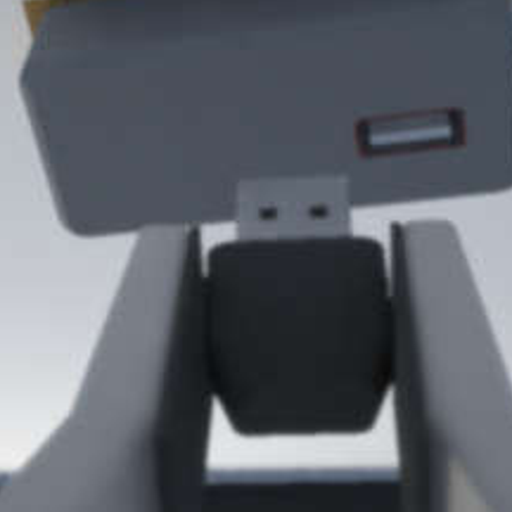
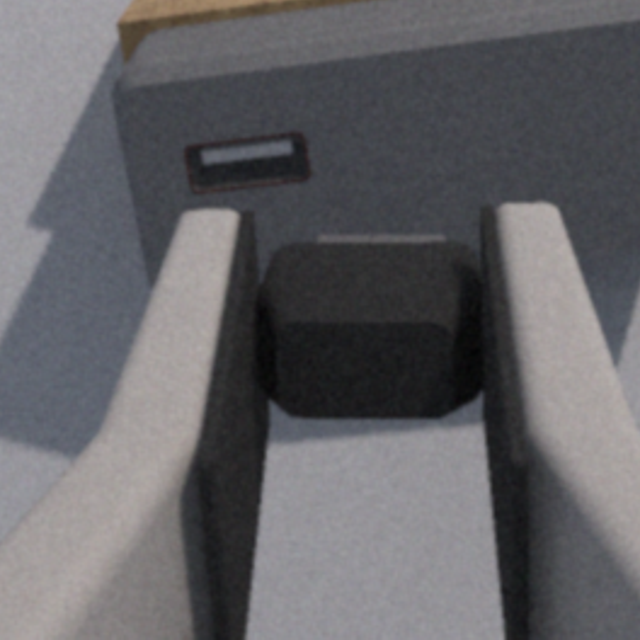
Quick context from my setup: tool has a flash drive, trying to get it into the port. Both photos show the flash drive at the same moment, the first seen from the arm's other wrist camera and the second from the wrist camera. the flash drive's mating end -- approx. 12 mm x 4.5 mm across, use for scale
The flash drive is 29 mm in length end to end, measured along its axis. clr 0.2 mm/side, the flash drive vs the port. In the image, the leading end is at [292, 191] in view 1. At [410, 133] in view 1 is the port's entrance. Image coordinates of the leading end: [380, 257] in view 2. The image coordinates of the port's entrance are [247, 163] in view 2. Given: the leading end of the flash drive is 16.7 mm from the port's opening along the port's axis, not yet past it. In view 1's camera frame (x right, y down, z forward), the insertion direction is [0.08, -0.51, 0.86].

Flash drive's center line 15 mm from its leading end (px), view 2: [373, 309]
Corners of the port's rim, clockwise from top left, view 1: [356, 122], [460, 109], [463, 143], [361, 155]
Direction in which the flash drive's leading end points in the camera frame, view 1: [0.04, -0.61, 0.79]

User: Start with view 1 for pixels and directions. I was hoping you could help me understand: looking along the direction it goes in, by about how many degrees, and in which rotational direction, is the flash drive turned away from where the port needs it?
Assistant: 6° clockwise

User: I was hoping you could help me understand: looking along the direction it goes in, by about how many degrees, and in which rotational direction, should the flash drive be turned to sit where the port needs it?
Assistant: 6° counterclockwise

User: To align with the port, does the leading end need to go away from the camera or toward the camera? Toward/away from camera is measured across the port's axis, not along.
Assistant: Away

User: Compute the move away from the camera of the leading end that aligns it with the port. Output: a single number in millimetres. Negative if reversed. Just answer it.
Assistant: 4

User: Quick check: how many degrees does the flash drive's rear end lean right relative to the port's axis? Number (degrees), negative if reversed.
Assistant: 1
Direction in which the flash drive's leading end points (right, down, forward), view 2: [0.14, -0.15, 0.98]
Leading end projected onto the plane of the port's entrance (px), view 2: [382, 191]
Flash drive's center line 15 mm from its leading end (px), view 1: [297, 293]
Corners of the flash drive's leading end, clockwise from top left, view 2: [316, 234], [444, 233], [445, 280], [318, 280]

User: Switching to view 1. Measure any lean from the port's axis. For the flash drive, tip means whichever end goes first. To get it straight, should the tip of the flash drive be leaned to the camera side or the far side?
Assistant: Lean it 7° to the far side.

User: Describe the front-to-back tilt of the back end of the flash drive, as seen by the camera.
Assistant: Leaning away from the camera
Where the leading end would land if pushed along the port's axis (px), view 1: [292, 112]
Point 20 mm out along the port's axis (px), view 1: [425, 232]

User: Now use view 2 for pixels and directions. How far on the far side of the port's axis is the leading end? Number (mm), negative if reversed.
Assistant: 1

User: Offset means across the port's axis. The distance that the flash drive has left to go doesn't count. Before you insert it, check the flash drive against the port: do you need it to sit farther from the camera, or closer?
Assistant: Closer
